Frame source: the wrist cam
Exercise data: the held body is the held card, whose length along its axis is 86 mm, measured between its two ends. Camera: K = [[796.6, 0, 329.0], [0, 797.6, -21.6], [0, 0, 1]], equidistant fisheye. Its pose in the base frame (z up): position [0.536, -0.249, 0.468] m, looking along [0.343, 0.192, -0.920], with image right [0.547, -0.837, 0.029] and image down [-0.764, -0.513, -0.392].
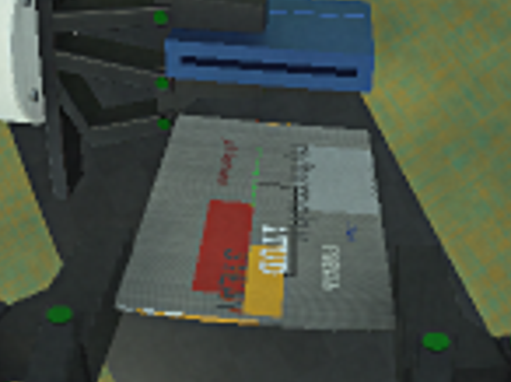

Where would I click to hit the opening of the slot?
(268, 66)
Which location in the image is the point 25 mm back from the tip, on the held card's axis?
(268, 167)
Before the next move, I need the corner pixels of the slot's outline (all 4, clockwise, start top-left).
(180, 55), (358, 68), (357, 77), (180, 64)
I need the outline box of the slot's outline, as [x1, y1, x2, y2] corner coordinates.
[180, 55, 358, 77]
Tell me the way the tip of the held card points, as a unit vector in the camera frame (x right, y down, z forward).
[-0.02, -0.28, 0.96]
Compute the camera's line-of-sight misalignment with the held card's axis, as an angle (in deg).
27°
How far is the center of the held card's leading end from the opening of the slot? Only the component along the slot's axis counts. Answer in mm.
Hard to tell at this size: about 12 to 38 mm. A closer look would help.
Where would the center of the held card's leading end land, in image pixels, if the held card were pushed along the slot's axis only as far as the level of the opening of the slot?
(280, 84)
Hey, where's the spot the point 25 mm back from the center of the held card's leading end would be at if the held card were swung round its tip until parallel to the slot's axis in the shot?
(264, 167)
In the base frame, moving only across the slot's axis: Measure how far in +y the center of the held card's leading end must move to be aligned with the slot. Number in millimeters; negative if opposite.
5.7
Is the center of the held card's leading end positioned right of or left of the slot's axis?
Right
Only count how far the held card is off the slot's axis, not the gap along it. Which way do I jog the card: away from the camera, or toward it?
toward
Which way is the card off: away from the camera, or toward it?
away
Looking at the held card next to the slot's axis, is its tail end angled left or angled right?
Right
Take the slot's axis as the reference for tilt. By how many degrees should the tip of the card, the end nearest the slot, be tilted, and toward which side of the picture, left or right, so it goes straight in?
2° to the right
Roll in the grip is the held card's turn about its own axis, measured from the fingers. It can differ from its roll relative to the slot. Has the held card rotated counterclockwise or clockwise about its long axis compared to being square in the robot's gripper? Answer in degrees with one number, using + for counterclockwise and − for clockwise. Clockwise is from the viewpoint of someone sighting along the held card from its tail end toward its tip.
-3
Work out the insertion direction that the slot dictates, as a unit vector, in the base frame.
[0.55, 0.31, -0.77]
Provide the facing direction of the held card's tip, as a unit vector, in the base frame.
[0.53, 0.35, -0.78]
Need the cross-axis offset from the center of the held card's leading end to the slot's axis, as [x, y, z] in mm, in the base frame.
[1.9, 5.7, 3.6]
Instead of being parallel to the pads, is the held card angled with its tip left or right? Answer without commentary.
Left
